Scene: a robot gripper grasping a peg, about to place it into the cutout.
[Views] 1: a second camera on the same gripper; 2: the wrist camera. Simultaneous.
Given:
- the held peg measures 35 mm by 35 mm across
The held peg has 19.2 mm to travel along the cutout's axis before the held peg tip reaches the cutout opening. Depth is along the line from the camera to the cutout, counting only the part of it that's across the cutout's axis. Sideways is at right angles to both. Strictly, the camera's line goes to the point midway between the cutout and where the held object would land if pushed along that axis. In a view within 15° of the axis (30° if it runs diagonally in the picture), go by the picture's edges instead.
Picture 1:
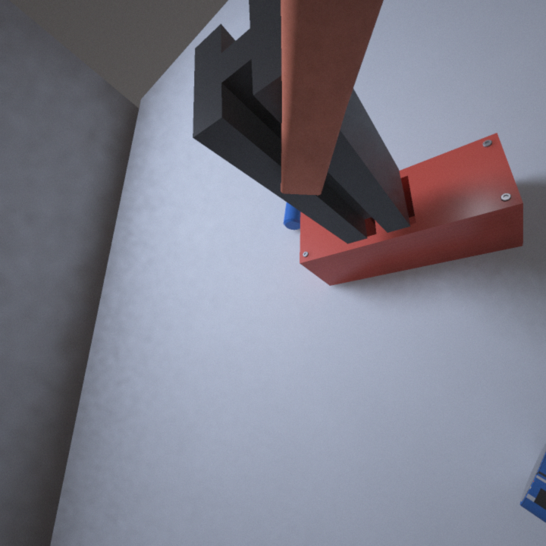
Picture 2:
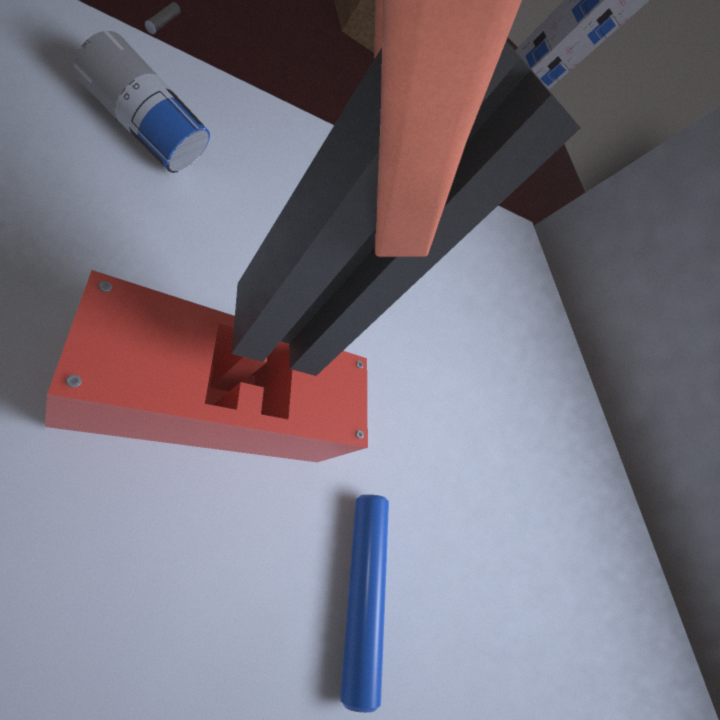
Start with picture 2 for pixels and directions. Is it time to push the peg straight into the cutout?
No. Tilt the peg's back end 7° toward the bottom of the picture and 8° toward the viewer, pivoting on its tip. Move the peg 7 mm toward the bottom of the picture and 10 mm toward the viewer. Then push it straight in.

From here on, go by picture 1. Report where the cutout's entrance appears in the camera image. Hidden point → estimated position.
[382, 208]

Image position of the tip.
[372, 207]

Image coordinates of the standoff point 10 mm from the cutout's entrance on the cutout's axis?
[376, 199]

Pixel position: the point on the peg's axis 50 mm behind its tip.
[335, 166]

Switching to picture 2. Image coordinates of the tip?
[276, 329]

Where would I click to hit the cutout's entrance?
[254, 371]

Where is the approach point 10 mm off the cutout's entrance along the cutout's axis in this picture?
[263, 364]

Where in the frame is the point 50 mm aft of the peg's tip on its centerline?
[345, 244]

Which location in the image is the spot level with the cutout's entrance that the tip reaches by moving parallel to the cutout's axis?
[257, 346]

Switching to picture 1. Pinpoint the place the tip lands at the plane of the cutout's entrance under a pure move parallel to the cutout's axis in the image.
[383, 223]
